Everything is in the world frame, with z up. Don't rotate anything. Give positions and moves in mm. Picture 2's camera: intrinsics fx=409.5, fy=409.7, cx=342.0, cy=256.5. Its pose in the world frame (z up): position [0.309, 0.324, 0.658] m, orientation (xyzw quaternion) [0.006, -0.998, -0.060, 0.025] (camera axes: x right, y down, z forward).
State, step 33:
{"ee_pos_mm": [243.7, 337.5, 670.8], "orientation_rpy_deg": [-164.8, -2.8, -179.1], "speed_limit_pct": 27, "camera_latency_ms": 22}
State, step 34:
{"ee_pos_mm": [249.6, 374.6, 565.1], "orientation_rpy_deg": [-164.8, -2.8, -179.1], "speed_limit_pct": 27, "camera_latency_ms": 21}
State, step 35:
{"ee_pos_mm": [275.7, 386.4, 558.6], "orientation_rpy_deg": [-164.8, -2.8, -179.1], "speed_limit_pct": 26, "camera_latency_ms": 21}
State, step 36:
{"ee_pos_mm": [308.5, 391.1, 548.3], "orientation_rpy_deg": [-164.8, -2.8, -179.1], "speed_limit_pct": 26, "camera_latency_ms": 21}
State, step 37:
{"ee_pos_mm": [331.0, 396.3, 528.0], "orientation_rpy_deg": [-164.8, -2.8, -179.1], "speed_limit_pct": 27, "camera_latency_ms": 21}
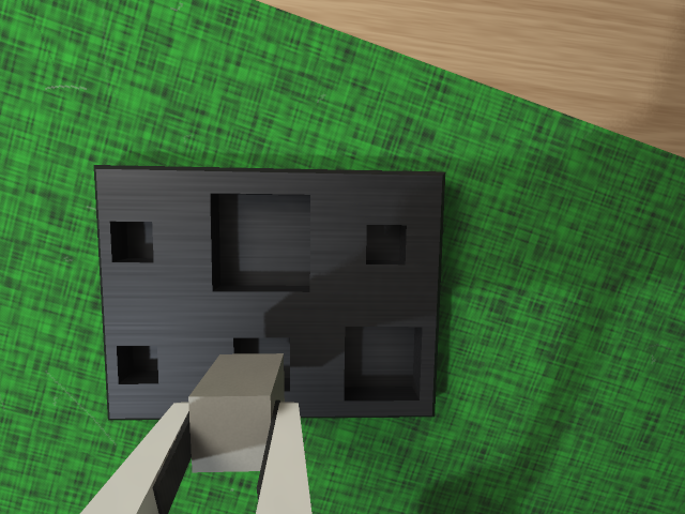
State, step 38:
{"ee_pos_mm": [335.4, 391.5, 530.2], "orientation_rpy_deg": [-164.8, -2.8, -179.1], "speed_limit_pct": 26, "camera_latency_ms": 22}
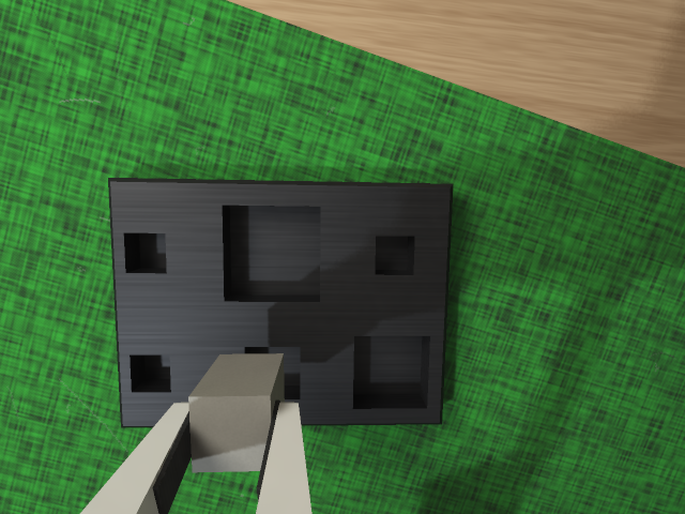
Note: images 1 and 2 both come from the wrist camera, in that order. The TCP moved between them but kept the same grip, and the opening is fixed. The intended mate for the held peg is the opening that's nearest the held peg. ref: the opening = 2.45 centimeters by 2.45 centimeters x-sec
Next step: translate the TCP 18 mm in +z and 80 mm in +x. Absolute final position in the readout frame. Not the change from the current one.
[415.4, 391.5, 548.2]

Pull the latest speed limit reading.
26%
